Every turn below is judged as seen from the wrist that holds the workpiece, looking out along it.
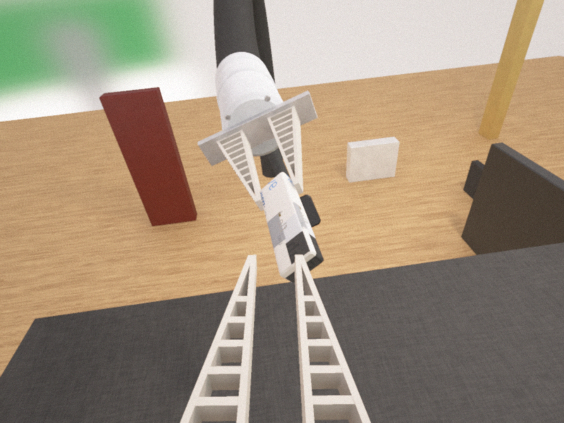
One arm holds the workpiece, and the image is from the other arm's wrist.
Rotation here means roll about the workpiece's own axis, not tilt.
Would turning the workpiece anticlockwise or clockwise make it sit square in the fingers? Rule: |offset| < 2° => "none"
Anticlockwise
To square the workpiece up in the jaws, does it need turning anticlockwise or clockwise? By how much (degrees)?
Anticlockwise, 20.6°
